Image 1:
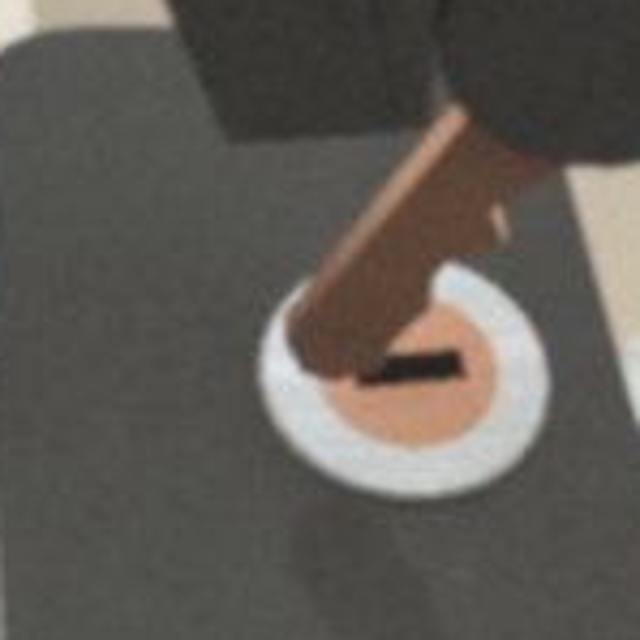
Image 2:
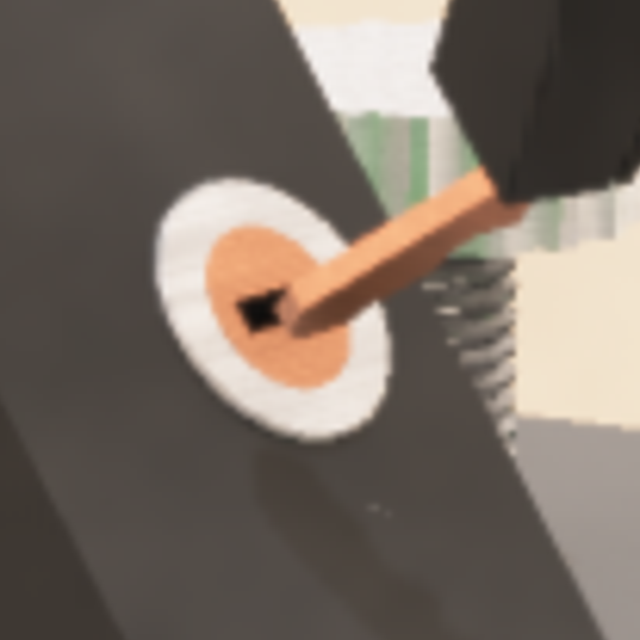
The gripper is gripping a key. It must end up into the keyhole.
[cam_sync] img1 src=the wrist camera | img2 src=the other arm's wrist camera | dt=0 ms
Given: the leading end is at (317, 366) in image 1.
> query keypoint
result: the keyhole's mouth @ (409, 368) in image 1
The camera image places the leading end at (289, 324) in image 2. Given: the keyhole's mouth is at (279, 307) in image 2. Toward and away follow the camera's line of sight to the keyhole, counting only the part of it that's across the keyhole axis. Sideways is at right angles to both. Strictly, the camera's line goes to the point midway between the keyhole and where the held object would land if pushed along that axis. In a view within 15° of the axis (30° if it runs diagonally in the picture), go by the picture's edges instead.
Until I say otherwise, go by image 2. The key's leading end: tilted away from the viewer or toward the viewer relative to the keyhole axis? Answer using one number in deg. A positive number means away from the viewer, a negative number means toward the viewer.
-21
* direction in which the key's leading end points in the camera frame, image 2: [-0.83, 0.41, 0.38]
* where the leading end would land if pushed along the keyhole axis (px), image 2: (229, 368)
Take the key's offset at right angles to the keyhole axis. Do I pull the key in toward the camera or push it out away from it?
Push it out away from the camera, 8.6 mm.
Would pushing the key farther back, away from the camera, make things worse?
No
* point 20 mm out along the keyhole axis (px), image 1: (447, 214)
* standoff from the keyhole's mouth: 7.6 mm
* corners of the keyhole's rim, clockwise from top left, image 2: (232, 301), (307, 279), (324, 313), (249, 335)
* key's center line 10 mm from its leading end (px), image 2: (397, 258)
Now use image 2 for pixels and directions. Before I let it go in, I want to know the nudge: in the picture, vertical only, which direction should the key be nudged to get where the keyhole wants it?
Up
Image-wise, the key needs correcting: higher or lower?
Higher
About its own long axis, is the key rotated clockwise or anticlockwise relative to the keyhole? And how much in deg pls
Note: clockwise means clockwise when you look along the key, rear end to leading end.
11° clockwise
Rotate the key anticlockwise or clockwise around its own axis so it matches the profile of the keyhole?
anticlockwise
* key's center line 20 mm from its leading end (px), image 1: (462, 200)
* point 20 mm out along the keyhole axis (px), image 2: (439, 187)
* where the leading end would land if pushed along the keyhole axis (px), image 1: (309, 418)
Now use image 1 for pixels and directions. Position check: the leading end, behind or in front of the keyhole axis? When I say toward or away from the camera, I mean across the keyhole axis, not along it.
in front
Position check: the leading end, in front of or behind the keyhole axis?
in front
